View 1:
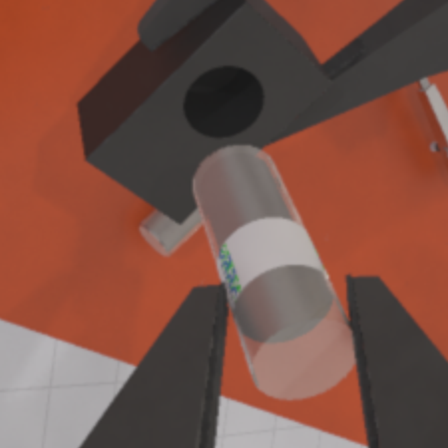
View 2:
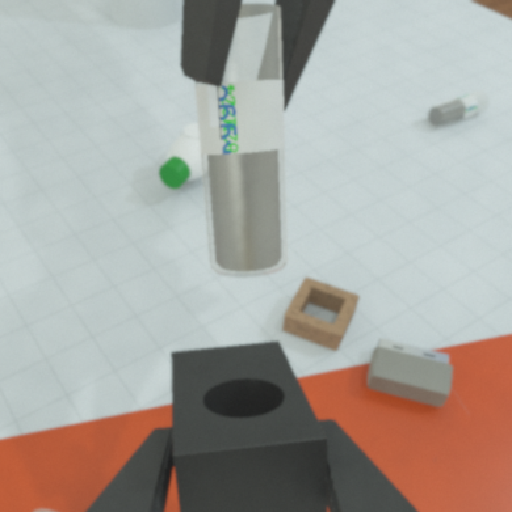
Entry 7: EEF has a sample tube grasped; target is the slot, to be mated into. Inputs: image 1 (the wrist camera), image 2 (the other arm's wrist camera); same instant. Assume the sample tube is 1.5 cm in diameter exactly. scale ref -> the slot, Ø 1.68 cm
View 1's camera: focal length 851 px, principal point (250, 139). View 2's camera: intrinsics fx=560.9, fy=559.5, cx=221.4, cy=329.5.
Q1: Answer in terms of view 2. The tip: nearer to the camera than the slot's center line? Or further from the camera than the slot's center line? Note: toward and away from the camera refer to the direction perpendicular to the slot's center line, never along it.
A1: Further

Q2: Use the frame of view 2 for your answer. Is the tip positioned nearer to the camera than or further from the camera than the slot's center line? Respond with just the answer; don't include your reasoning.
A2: Further

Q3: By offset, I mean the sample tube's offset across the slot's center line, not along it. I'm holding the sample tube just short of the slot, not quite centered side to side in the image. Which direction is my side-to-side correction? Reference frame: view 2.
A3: Leftward.

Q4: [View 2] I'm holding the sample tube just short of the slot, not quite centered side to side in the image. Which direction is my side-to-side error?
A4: Rightward.

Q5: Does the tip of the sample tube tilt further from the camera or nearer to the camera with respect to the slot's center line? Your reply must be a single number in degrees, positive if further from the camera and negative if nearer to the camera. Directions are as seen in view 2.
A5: 0

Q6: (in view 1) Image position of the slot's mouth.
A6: (224, 102)

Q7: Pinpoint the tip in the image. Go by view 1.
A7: (233, 178)

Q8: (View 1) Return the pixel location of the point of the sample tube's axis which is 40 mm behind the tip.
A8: (298, 341)

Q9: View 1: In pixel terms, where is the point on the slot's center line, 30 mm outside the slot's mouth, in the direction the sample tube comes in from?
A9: (260, 187)

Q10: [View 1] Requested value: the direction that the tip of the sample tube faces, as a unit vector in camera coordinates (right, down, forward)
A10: [-0.24, -0.52, 0.82]

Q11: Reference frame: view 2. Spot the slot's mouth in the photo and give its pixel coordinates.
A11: (243, 397)

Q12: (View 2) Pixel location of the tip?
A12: (249, 267)

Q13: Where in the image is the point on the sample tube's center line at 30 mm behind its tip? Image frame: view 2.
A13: (239, 100)

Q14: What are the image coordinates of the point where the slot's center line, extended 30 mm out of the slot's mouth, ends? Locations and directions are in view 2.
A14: (234, 255)

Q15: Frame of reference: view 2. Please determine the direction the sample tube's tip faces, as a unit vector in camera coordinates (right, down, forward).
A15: [0.07, 0.93, 0.37]

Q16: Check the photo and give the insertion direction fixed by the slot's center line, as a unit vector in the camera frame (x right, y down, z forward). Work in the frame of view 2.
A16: [0.07, 0.93, 0.37]

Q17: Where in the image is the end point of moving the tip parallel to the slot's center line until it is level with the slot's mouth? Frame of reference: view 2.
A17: (255, 389)

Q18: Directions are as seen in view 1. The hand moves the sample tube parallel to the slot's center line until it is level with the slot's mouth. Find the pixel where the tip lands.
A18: (204, 104)

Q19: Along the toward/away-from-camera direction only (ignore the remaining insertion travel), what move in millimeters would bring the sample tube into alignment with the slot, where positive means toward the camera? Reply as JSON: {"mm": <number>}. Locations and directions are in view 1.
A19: {"mm": -2}

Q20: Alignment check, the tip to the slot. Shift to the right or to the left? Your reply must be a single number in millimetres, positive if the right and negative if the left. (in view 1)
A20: 4

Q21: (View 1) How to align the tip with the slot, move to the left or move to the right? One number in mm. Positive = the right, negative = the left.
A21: 4
